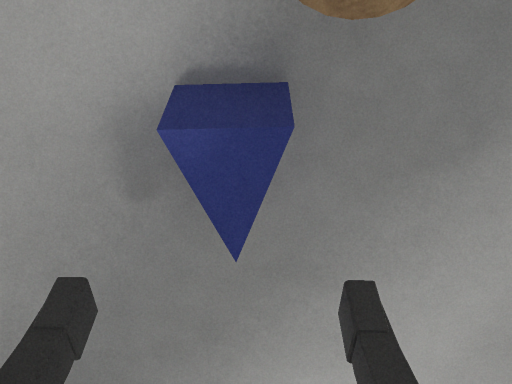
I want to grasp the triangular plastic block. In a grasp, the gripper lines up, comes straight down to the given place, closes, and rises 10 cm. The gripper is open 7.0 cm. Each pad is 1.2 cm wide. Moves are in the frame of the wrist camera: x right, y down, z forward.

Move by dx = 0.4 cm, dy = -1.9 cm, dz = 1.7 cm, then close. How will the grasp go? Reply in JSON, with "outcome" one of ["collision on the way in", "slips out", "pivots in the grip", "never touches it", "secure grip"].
{"outcome": "secure grip"}

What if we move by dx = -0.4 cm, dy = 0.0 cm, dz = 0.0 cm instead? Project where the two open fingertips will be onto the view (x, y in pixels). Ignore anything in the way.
(80, 294) and (327, 297)

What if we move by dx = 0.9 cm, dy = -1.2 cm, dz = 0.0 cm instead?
(124, 253) and (371, 255)

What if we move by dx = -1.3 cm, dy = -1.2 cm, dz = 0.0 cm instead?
(47, 252) and (294, 255)

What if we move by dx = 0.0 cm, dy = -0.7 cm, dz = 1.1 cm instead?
(107, 264) and (333, 267)
